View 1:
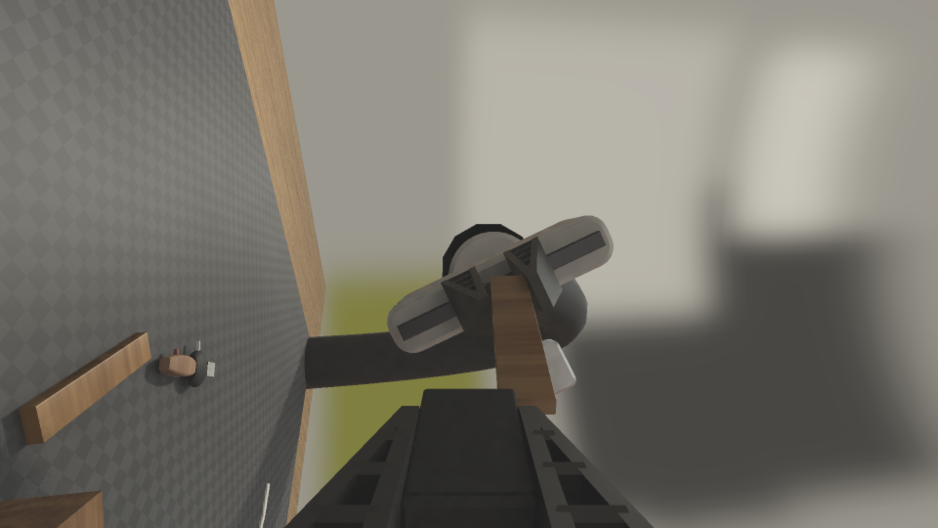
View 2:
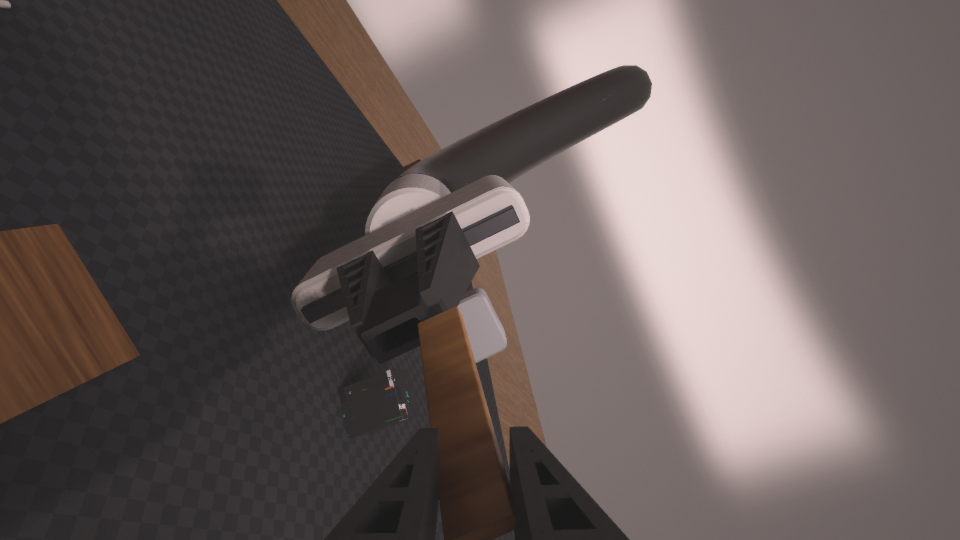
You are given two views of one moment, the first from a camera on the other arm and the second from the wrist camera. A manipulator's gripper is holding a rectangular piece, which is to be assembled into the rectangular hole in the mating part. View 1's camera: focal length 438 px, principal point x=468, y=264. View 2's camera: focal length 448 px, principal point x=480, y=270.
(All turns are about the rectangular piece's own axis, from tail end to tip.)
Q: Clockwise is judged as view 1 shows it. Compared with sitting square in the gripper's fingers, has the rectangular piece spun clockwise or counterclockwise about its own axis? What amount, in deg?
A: clockwise, 22°
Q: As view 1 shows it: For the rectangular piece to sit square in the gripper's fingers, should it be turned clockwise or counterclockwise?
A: counterclockwise
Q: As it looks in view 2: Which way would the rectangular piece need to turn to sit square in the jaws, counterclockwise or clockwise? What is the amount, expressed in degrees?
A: clockwise, 22°
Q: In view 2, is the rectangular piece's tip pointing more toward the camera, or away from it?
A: away
